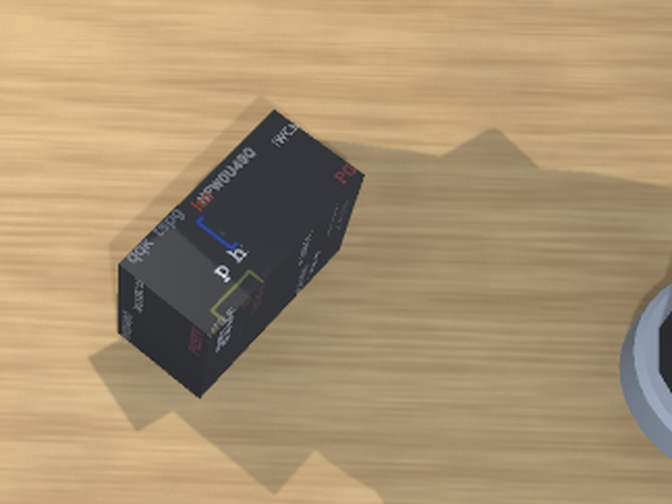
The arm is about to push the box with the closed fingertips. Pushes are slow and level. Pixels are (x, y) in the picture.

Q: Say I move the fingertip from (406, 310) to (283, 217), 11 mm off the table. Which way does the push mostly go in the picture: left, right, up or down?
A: left

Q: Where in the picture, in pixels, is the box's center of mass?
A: (236, 256)

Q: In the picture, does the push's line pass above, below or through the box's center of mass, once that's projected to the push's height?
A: Above it

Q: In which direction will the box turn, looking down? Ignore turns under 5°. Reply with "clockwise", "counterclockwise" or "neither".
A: counterclockwise
